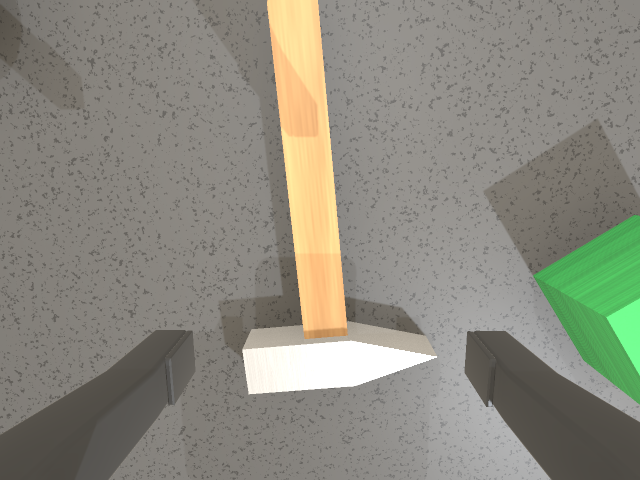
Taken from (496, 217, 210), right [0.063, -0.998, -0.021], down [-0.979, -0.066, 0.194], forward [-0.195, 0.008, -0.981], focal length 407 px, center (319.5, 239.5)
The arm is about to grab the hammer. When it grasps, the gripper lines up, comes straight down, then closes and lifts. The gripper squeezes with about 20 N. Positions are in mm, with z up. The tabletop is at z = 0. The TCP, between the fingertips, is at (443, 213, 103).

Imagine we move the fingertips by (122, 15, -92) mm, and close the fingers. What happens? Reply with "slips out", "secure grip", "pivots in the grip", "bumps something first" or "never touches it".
pivots in the grip

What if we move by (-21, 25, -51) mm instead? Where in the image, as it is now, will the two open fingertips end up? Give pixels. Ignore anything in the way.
(173, 336) and (357, 337)

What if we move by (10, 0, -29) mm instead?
(221, 286) and (441, 286)

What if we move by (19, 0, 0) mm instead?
(194, 286) and (474, 286)

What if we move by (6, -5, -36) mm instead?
(238, 291) and (448, 291)
